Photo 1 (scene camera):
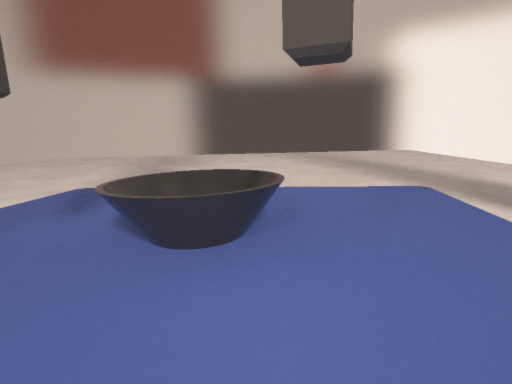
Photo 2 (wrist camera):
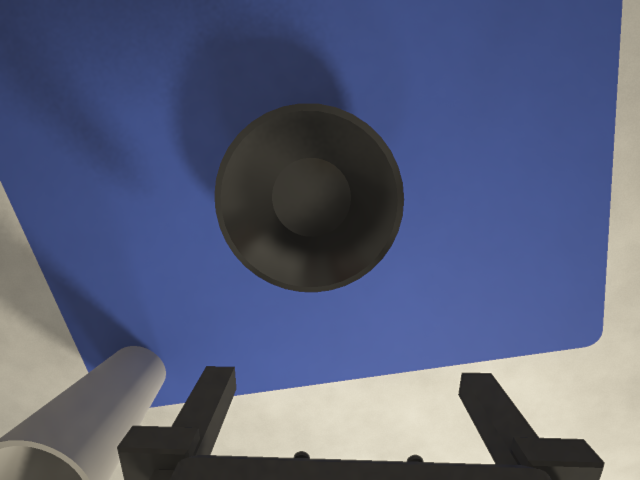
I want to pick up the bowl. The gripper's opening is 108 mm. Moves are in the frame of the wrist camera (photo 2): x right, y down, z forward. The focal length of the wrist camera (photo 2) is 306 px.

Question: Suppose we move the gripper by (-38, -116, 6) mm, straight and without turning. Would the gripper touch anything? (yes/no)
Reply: no
